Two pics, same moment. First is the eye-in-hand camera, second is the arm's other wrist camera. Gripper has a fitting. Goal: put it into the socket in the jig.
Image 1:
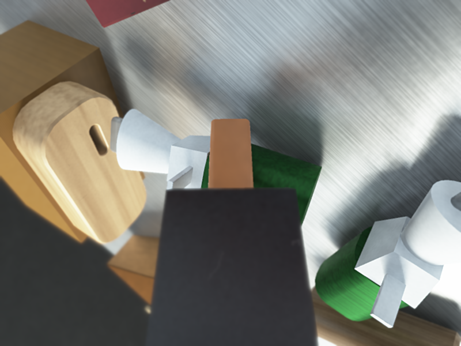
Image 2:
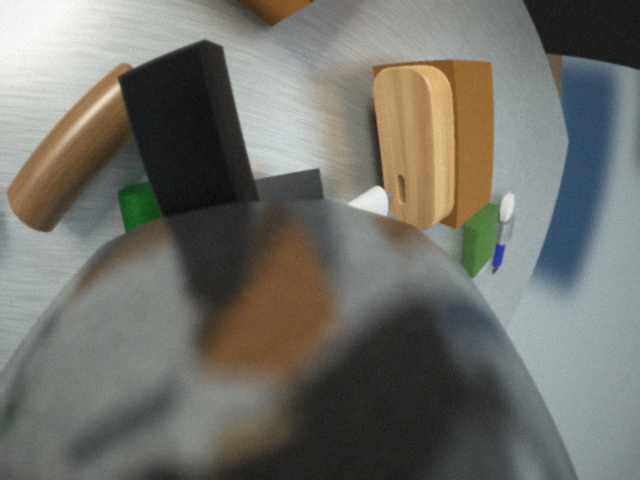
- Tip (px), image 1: [113, 133]
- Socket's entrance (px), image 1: [99, 140]
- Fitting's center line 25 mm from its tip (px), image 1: [183, 159]
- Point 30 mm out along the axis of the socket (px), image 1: [172, 179]
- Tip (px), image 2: [388, 201]
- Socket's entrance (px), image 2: [401, 189]
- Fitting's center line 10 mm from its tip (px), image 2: [369, 208]
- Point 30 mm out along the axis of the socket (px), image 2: [346, 217]
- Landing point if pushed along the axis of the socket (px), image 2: [397, 196]
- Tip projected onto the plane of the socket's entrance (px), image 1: [100, 127]
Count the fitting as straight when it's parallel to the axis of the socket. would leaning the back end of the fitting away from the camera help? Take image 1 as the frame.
no
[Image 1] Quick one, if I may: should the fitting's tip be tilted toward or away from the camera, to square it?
Away
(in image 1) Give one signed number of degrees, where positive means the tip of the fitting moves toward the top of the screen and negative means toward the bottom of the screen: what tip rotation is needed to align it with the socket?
6.0
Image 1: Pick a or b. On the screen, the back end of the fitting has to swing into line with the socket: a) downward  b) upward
a
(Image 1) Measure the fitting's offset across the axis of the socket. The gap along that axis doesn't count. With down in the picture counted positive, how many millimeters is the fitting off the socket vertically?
-3.9 mm
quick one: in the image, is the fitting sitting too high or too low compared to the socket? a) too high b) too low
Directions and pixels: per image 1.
a
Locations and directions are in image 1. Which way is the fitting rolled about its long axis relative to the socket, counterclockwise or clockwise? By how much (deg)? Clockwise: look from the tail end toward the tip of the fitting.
27.5° clockwise
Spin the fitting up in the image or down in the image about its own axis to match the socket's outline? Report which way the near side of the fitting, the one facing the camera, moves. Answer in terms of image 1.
Down
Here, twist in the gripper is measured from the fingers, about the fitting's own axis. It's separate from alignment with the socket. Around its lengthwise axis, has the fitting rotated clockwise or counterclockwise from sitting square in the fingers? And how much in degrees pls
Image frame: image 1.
27.5° clockwise
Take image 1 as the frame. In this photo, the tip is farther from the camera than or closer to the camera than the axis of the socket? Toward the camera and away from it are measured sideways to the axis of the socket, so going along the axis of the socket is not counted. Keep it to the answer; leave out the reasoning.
Closer
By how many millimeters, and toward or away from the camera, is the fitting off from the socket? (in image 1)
2.3 mm toward the camera.
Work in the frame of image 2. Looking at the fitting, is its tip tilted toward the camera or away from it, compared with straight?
toward
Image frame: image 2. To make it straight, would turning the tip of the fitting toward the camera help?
No
